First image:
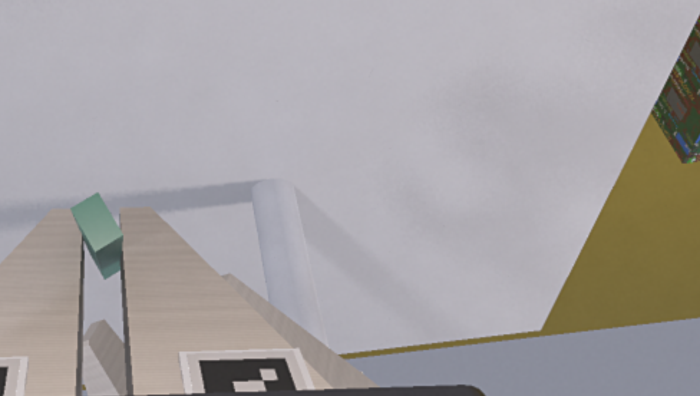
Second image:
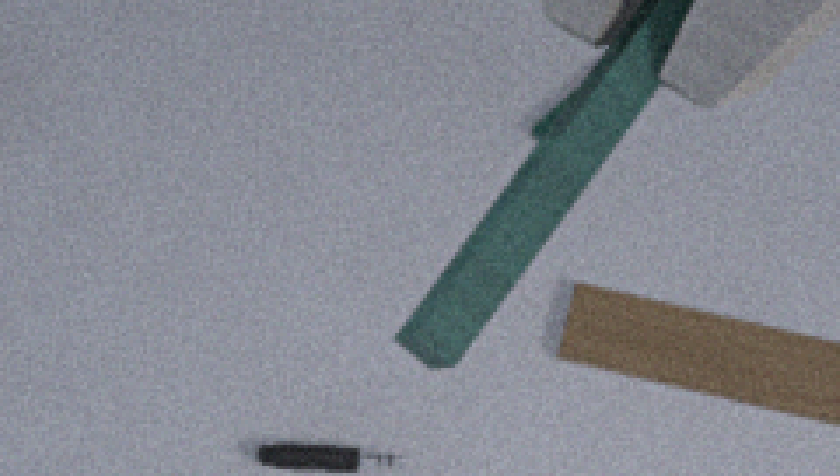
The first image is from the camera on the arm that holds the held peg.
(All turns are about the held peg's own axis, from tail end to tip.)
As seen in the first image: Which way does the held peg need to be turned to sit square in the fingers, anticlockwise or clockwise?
clockwise
